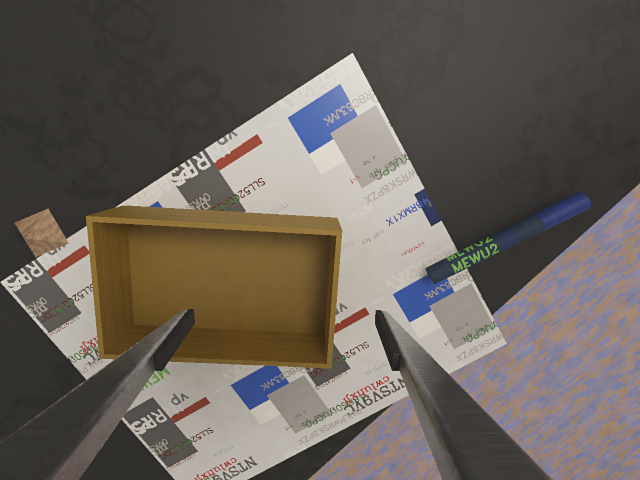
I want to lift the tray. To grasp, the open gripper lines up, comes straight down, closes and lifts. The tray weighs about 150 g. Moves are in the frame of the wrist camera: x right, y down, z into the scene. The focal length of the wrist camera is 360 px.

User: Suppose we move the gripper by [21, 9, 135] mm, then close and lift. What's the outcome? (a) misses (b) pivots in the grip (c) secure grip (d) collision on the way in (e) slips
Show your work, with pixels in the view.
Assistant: Open fingertips: [282, 290] and [375, 290]
Their height above the table: 41 mm
Way in: clear.
The fingers overlap it by 10 mm from their tips.
Width at the pads: 4 mm
Once gripped, the pads press on it head-on.
Weight: about 150 g
Center of mass: [226, 281], 88 mm horizontally from the middle of where it's gripped
The pads can hold that.
Answer: c

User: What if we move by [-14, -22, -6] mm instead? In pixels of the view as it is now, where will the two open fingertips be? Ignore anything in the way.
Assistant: [153, 260] and [341, 261]

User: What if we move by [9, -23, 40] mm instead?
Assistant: [239, 254] and [380, 256]

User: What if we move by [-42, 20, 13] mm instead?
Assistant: [108, 355] and [274, 355]

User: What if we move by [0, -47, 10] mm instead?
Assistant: [203, 200] and [371, 202]
